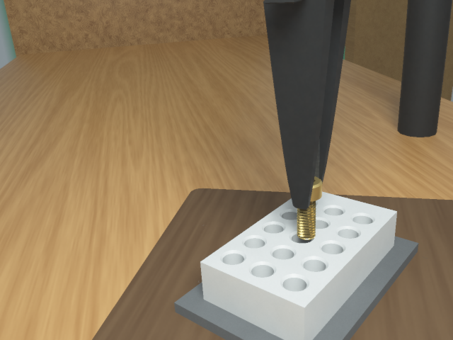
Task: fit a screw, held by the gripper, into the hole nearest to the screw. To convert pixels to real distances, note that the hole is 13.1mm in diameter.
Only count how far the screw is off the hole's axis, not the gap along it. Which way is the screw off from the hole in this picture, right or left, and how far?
Right, 2.8 mm
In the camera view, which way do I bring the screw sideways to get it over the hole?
To the left
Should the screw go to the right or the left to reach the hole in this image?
The left
